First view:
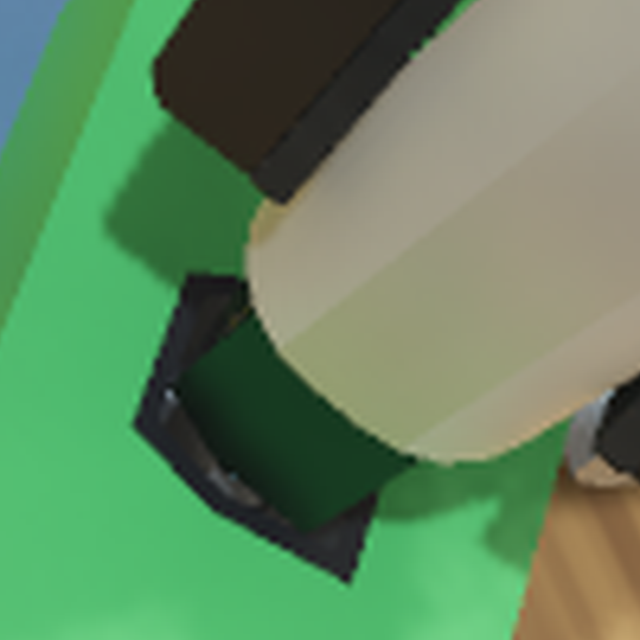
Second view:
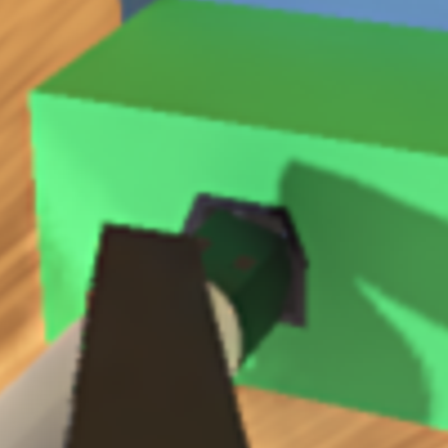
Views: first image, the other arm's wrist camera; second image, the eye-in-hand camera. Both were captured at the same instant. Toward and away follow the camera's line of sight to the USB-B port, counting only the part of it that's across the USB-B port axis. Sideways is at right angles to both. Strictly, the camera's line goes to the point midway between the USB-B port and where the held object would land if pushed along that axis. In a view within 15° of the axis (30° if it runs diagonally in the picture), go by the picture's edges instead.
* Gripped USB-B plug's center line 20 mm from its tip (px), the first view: (490, 238)

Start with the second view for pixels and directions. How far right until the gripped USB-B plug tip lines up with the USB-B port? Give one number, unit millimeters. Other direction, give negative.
0
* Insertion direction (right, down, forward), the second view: [0.44, -0.45, 0.78]
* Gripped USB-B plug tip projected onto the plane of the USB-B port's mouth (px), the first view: (274, 400)
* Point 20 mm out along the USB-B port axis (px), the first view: (478, 234)
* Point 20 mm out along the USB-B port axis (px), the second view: (125, 384)
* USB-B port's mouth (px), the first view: (272, 406)
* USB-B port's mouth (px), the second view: (242, 258)
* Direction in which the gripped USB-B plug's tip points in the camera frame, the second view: [0.45, -0.46, 0.76]
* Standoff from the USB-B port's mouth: 0 mm

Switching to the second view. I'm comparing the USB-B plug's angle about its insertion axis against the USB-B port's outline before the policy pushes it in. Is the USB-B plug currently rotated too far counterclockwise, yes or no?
No.
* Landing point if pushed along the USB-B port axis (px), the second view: (245, 259)
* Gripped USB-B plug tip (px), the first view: (276, 398)
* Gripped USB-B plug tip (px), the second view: (244, 260)

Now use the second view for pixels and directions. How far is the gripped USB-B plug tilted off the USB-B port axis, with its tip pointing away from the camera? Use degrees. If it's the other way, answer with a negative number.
-1

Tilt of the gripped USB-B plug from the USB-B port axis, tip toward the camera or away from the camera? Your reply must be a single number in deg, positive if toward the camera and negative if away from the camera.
+1

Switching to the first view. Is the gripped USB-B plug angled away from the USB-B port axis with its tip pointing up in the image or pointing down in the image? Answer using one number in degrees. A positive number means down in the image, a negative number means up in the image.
-1

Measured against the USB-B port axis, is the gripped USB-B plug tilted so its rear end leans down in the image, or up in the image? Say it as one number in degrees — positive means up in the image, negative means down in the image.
-1
